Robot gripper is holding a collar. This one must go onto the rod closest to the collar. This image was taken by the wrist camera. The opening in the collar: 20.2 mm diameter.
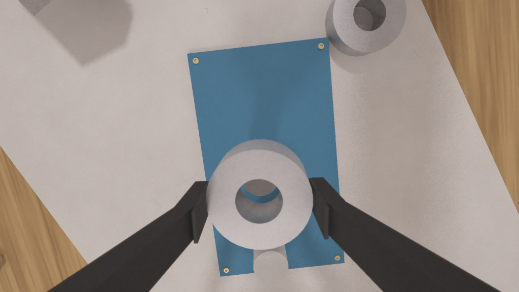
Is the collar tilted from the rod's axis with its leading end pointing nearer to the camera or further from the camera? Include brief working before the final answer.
Leading end at (260, 184)
20 mm back along its center line: (259, 200)
If it were straight, that would be at (261, 198)
The difference has a component of 2.7 px further from the camera
At about 2.26 px/mm, that's 2.7 / 2.26 = 1.2 mm
Its tail end leans asin(1.2 / 20) = 3° that way, so its leading end points nearer to the camera
Answer: Nearer

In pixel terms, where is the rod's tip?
(260, 178)

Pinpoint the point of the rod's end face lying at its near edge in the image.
(259, 160)

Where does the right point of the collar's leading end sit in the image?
(307, 183)

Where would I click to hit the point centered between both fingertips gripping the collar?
(259, 191)

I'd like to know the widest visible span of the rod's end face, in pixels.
37

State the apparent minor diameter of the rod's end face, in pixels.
36

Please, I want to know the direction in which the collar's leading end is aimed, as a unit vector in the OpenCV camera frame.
[0.04, -0.23, 0.97]

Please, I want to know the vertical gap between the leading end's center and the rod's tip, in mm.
10.6

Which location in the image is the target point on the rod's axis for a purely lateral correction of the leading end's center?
(260, 184)

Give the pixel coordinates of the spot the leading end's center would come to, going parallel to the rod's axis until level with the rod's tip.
(260, 178)
